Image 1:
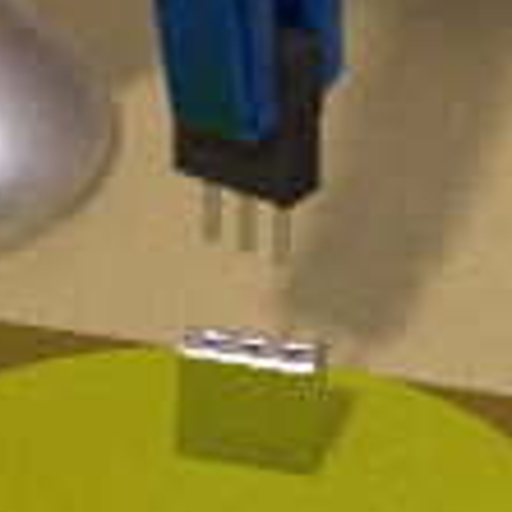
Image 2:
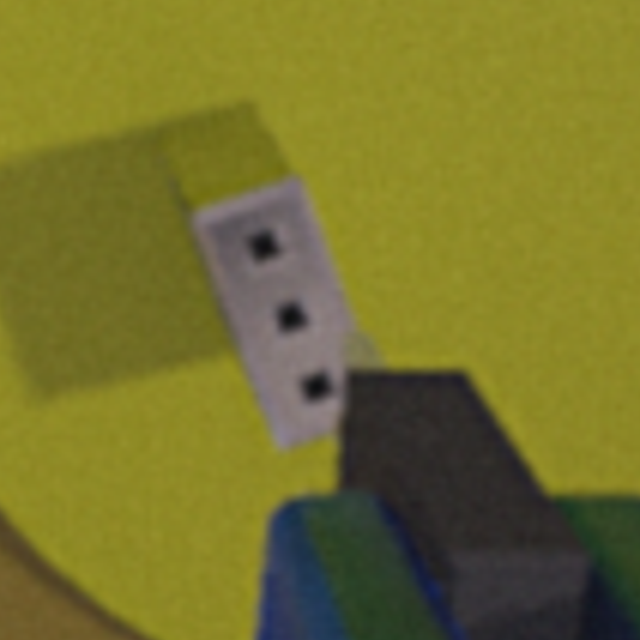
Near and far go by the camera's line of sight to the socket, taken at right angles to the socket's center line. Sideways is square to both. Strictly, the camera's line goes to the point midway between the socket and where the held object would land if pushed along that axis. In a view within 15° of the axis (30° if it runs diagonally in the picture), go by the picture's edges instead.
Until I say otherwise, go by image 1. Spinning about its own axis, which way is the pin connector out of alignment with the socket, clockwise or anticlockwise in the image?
It's out clockwise.
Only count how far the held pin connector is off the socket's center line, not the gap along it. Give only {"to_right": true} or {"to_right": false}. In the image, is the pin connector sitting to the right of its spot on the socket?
{"to_right": false}
